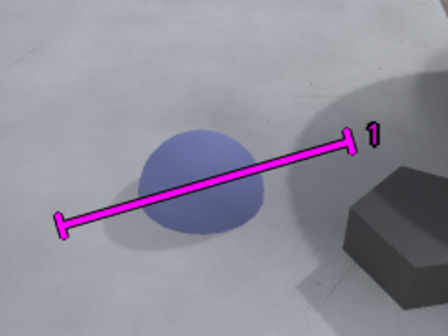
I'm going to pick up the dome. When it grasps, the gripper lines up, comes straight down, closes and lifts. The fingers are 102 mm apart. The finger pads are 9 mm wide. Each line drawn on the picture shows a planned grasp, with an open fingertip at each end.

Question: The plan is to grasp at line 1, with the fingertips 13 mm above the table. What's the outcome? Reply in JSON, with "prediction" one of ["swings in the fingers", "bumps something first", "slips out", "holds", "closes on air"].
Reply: {"prediction": "slips out"}
